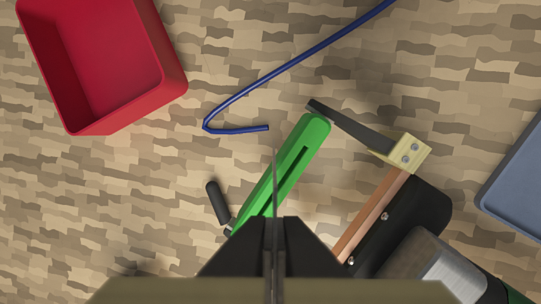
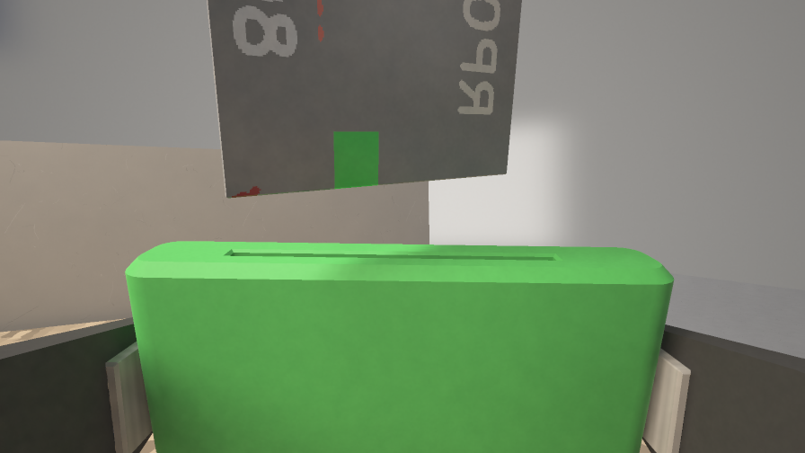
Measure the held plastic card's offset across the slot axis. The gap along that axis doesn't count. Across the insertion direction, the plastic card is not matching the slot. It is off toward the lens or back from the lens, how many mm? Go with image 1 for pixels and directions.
Toward the lens, 1.8 mm.

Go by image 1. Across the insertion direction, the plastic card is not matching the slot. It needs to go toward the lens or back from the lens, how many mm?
Back from the lens, 1.8 mm.

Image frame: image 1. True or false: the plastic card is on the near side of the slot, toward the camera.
True

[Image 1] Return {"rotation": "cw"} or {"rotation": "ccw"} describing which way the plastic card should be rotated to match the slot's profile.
{"rotation": "cw"}

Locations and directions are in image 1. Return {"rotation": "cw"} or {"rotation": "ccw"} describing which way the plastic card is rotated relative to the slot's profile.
{"rotation": "ccw"}

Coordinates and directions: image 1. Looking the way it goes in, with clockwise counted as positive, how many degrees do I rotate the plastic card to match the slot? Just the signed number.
+33

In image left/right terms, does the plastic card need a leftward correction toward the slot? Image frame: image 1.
No
